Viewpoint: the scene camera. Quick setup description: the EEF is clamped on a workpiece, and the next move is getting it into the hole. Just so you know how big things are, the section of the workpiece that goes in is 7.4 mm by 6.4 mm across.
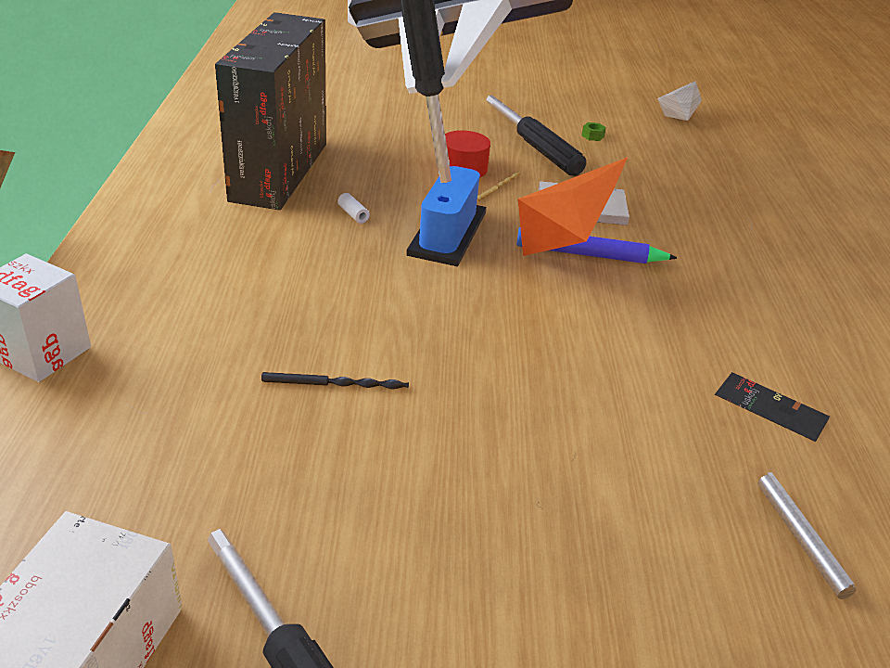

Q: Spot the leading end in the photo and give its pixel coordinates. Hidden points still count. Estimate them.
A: [446, 181]

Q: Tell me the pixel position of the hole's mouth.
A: [444, 198]

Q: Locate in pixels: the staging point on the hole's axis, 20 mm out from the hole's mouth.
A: [446, 169]

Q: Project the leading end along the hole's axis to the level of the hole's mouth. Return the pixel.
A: [444, 203]

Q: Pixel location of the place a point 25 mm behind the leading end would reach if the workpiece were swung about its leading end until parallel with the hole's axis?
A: [449, 142]

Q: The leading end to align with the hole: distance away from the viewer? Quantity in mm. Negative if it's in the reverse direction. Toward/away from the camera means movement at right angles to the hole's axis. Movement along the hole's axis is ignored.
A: 6.2

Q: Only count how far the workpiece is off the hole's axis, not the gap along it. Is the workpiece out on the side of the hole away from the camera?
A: No

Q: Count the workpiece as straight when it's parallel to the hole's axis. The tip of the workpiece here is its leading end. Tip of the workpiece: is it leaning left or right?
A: Right.

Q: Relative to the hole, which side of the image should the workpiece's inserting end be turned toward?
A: Left

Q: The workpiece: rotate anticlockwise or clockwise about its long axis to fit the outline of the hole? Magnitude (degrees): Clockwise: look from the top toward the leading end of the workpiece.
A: Unclear from this view: somewhere between 9 deg clockwise and 29 deg anticlockwise. A closer look or another angle would help.

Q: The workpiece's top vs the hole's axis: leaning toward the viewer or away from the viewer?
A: away
